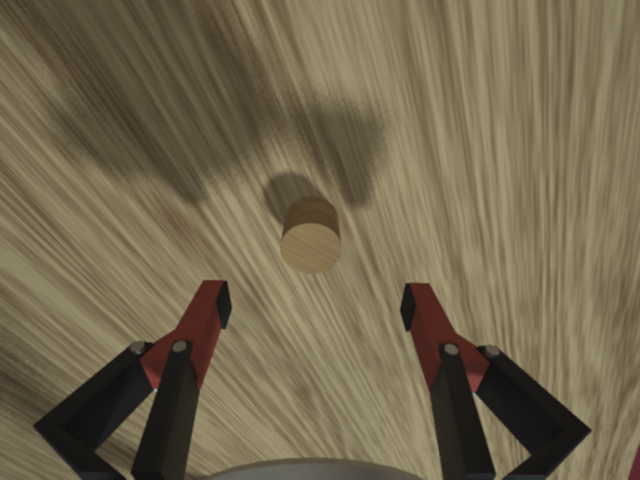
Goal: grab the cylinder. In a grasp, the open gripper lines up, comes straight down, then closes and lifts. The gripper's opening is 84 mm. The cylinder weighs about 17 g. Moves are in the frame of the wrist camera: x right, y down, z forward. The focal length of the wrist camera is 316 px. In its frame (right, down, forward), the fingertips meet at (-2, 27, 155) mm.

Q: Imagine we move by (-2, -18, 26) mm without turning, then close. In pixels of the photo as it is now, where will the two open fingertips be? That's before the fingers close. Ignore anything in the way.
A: (240, 254) and (387, 257)

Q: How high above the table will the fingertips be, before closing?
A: 27 mm

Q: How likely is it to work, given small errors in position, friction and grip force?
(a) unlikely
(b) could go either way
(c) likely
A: c

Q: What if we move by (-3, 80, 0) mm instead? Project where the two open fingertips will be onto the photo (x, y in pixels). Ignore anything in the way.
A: (224, 457) and (396, 459)

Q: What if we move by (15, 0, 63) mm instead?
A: (277, 278) and (399, 280)
